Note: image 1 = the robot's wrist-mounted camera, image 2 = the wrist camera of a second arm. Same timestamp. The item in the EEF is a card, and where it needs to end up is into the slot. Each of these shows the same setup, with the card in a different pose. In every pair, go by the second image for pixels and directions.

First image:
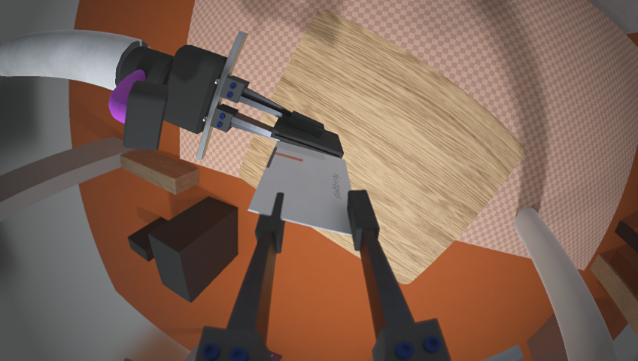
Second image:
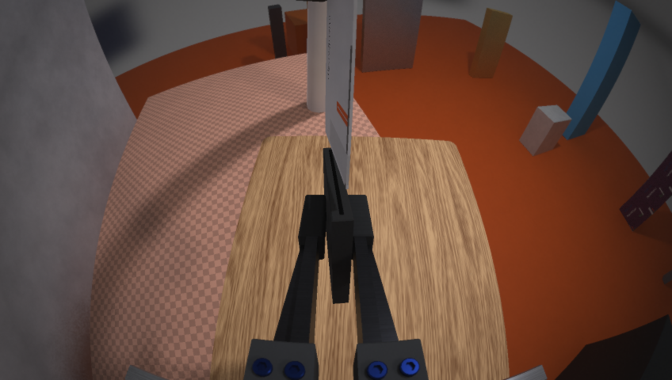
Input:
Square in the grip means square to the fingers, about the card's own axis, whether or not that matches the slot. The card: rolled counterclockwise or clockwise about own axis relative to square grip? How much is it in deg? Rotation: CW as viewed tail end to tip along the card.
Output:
18 deg clockwise
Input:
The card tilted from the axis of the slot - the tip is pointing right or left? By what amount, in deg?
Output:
1 deg left
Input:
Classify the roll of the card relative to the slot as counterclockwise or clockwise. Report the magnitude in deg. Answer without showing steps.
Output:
4 deg counterclockwise
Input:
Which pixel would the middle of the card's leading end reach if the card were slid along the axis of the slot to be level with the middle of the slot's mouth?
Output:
(334, 171)

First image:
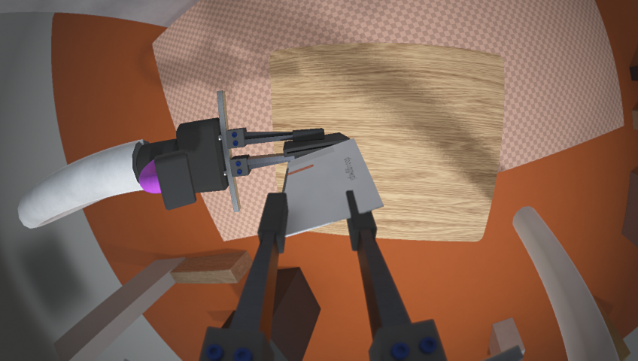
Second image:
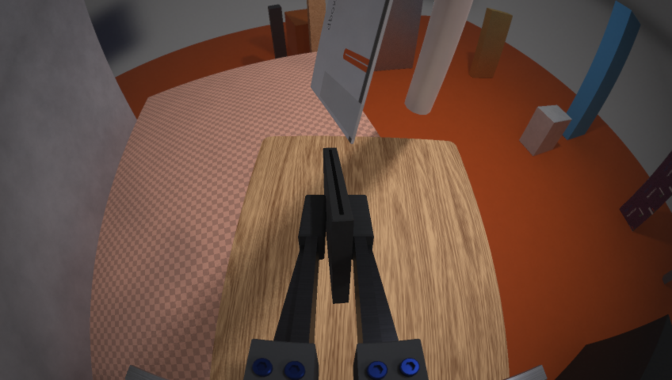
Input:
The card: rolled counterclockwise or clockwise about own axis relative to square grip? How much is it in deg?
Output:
20 deg counterclockwise
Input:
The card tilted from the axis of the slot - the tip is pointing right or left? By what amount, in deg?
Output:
12 deg left
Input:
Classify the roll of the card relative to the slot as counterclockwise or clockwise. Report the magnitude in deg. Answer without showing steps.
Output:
13 deg counterclockwise
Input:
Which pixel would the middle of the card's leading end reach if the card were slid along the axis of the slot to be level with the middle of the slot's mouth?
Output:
(327, 175)

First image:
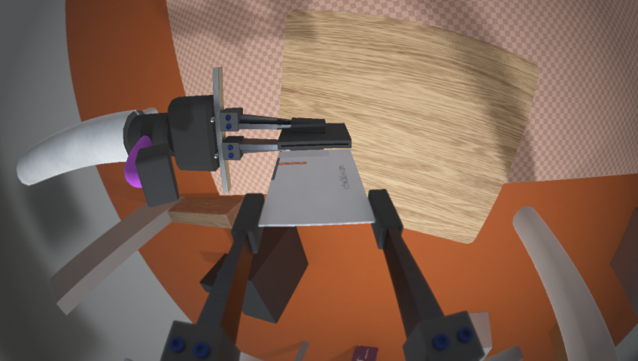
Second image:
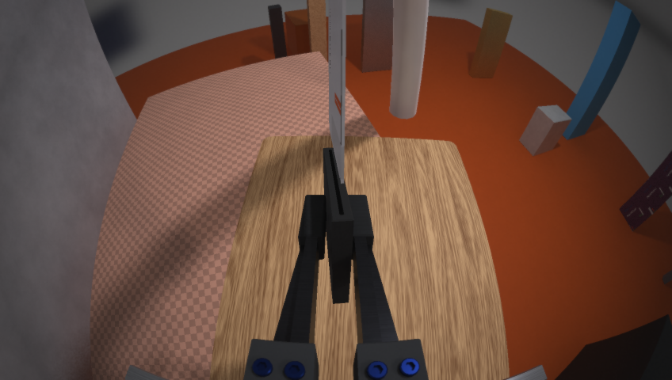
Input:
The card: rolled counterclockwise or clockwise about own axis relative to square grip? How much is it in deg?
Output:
0 deg
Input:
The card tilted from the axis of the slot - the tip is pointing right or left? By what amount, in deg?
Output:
0 deg
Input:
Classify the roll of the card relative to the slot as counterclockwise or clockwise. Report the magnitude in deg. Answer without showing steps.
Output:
0 deg
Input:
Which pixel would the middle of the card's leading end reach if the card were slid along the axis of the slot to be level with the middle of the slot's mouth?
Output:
(334, 174)

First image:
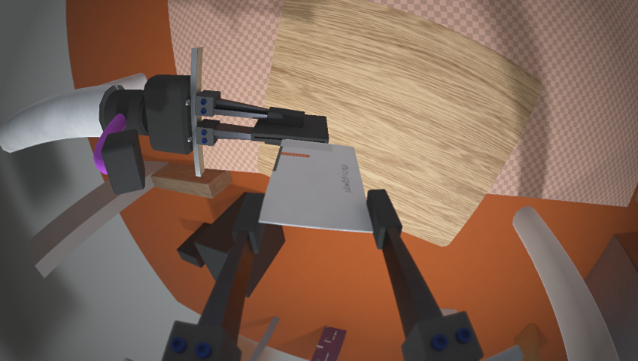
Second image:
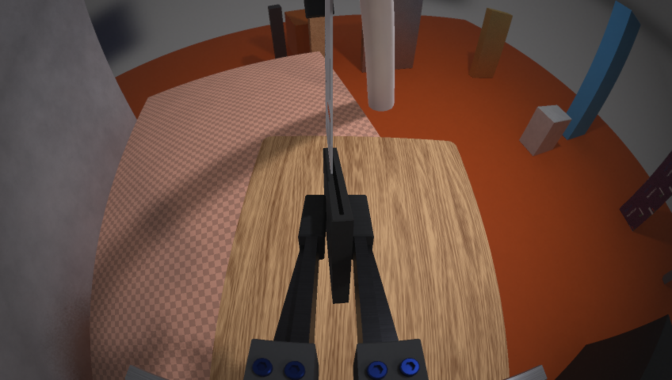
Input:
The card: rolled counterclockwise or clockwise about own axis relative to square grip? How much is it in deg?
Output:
8 deg clockwise
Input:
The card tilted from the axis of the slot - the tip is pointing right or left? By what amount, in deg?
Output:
0 deg
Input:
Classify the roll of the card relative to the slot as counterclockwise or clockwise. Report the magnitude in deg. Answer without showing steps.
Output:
1 deg clockwise
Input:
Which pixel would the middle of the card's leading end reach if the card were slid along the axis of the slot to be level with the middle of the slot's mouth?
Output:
(328, 153)
